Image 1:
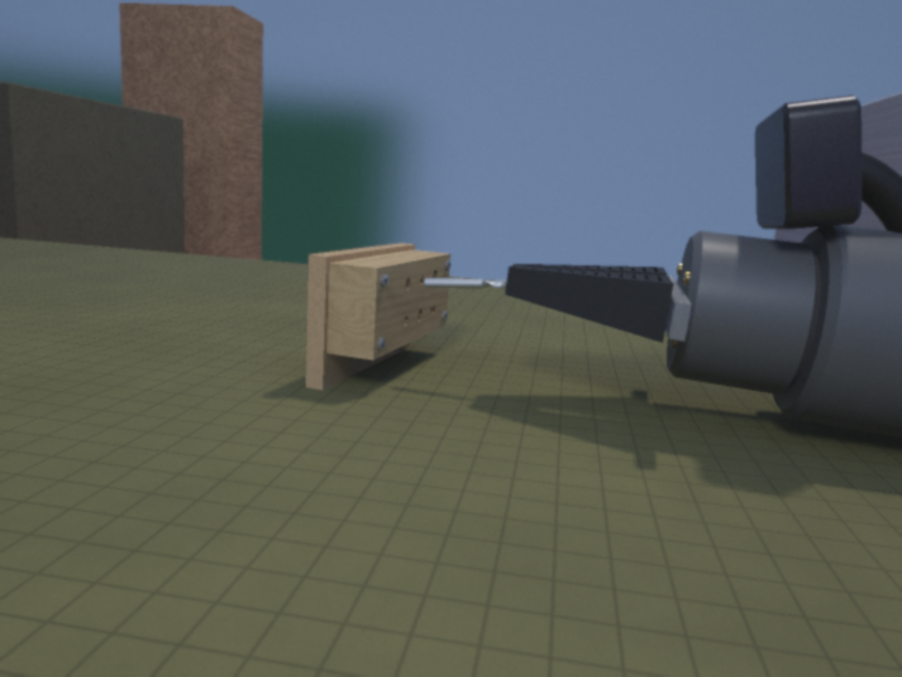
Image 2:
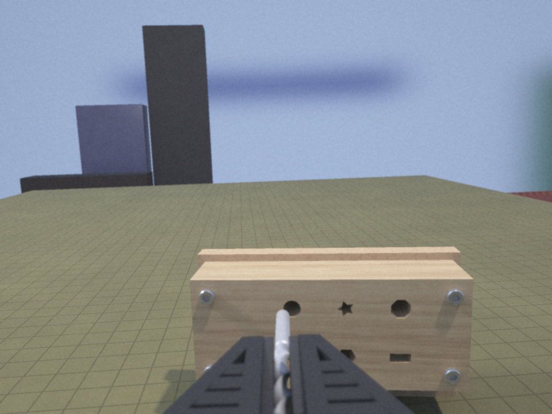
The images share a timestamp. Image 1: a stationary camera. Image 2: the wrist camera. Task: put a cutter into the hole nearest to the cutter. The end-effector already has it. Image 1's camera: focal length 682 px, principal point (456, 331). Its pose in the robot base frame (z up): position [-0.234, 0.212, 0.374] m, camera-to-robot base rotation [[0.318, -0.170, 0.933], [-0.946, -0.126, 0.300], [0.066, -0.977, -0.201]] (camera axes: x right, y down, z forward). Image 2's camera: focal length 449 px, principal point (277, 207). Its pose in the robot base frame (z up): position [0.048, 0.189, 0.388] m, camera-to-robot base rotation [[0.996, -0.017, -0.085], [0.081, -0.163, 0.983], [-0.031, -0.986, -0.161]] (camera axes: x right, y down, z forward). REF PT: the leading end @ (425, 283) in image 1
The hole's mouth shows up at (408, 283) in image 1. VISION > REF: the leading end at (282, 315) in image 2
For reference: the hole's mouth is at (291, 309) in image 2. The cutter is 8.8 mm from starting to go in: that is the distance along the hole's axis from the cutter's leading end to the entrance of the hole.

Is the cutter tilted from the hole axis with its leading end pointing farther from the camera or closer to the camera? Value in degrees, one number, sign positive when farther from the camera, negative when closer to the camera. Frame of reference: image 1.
-3

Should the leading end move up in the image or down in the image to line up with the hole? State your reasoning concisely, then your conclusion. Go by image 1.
Leading end at (425, 283), hole at (408, 283)
Gap along the axis ≈ 8.8 mm
Pushed straight in, it lands at (406, 281)
Its miss has a component of 2.6 px up in the image
Scale that way ≈ 2.31 px/mm
Offset = 2.6 / 2.31 = 1.1 mm
=> down

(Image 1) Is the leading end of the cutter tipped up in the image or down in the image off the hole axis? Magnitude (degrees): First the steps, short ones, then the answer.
Leading end at (425, 283)
30 mm back along its center line: (493, 283)
If it were straight, that would be at (492, 290)
The difference has a component of 7.1 px up in the image
At about 2.41 px/mm, that's 7.1 / 2.41 = 2.9 mm
Its tail end leans asin(2.9 / 30) = 6° that way, so its leading end points down in the image
=> 6° down

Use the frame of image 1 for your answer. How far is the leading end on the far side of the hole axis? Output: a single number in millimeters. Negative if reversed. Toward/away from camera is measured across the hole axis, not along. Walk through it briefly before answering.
Image 1: leading end at (425, 283), hole at (408, 283)
Image 2: leading end at (282, 315), hole at (291, 309)
Let g be the gap along the axis, d the offset away from image 1's camera, and s the offset downward in image 1
s ≈ -1.1 mm
In image 1 it looks 7.3 mm out along the axis: 0.93 g + 0.37 d = 7.3
In image 2 it looks -2.4 mm across the axis (right is positive): 1.0 d = -2.4
Solving: g = 8.8 mm, d = -2.4 mm
=> -2.4
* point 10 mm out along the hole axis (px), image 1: (429, 286)
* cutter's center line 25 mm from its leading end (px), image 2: (282, 348)
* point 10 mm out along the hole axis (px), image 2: (290, 322)
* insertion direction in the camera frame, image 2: [0.08, -0.16, 0.98]
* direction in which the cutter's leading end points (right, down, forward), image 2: [0.01, -0.07, 1.00]
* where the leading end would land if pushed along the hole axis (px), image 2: (284, 304)
